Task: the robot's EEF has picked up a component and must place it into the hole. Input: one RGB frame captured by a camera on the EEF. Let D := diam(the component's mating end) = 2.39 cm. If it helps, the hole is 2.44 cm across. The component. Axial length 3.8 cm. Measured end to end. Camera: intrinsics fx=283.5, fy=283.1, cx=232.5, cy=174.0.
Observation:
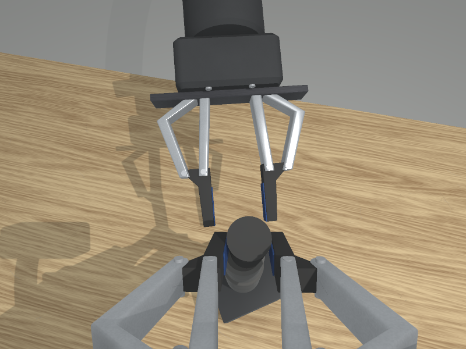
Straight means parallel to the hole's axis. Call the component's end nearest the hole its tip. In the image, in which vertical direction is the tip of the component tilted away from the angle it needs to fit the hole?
Up
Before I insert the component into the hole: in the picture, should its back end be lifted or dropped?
Lifted
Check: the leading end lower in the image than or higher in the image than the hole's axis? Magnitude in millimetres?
0.3 mm higher
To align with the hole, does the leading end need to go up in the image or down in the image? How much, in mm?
0.3 mm down
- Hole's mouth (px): (243, 253)
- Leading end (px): (246, 250)
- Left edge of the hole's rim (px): (225, 253)
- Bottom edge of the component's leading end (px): (247, 268)
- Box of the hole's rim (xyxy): [225, 235, 261, 271]
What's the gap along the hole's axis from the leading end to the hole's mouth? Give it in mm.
Unclear when looking along the axis: about 0 to 22 mm. A side view would help.
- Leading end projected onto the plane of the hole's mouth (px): (246, 252)
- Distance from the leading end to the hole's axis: 2.3 mm
